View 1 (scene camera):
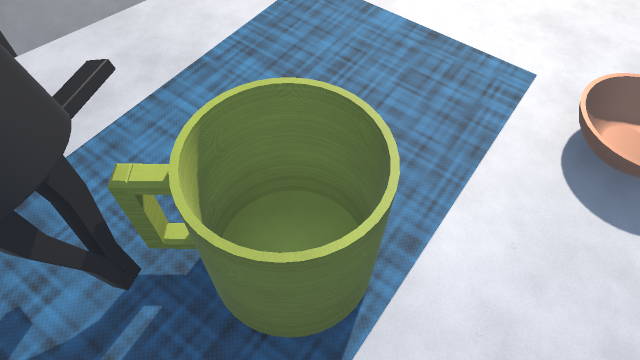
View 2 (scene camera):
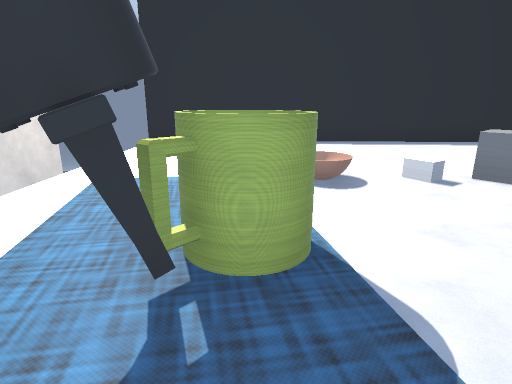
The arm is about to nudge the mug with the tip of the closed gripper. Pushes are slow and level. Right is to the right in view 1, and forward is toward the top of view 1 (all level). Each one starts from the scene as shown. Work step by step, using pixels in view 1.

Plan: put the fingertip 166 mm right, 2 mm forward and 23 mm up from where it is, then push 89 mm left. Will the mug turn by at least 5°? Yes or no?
Center of mass: [278, 222]
Path: [486, 256] to [286, 255]
Looking along the push, its line passes 20 mm left of the center of mass.
Pushing on the left turns it clockwise.
Answer: Yes

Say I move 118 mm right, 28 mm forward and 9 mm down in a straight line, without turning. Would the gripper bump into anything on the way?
Path of the gripper's tip: [127, 277] to [366, 236]
Height above the table: 20 mm to 12 mm
After 10 mm, a finger hits the mug at [126, 213].
Answer: Yes
